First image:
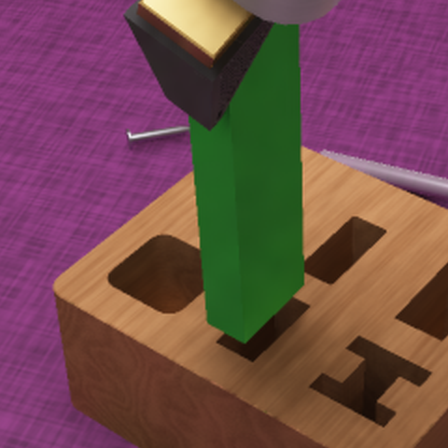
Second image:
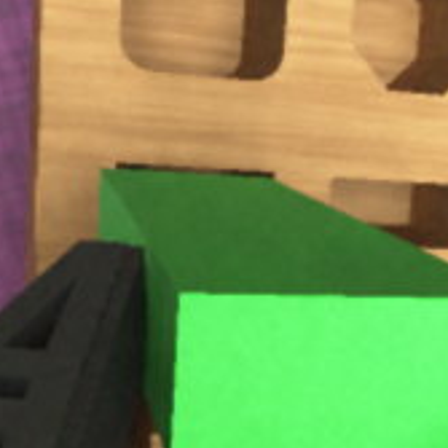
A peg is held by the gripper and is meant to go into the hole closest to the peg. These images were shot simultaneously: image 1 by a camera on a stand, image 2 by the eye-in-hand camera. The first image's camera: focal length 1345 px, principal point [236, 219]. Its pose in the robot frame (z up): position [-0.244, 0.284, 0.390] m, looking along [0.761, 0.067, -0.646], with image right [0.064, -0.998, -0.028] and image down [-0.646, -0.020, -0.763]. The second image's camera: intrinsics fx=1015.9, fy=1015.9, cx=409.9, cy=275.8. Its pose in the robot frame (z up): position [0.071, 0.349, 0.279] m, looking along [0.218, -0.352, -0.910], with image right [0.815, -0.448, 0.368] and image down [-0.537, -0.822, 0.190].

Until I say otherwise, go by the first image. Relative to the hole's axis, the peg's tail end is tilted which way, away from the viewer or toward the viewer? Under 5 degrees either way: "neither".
neither

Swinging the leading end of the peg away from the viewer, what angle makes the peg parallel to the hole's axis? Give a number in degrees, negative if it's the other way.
-1

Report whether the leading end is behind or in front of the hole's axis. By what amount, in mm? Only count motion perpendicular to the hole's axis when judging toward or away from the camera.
In front, 3.3 mm

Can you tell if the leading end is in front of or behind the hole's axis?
In front

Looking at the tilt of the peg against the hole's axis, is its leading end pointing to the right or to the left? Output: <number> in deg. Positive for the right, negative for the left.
1

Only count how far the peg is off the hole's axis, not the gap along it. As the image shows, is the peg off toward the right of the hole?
No
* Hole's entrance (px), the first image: [263, 323]
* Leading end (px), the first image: [256, 303]
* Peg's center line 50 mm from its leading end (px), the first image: [250, 192]
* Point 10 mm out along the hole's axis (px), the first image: [263, 303]
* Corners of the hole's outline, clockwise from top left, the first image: [215, 342], [274, 287], [311, 306], [252, 362]
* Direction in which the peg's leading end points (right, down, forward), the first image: [0.05, 0.75, 0.66]
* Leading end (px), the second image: [186, 212]
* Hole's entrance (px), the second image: [195, 205]
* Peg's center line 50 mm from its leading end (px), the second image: [229, 254]
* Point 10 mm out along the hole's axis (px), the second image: [204, 211]
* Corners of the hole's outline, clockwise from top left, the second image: [115, 162], [275, 171], [270, 245], [112, 240]
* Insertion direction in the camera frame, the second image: [-0.37, -0.19, 0.91]
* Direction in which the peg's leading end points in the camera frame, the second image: [-0.34, -0.19, 0.92]
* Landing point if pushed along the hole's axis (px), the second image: [176, 204]
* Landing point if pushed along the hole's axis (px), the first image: [256, 330]

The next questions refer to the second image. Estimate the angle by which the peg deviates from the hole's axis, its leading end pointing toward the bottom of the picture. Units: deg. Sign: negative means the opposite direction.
0
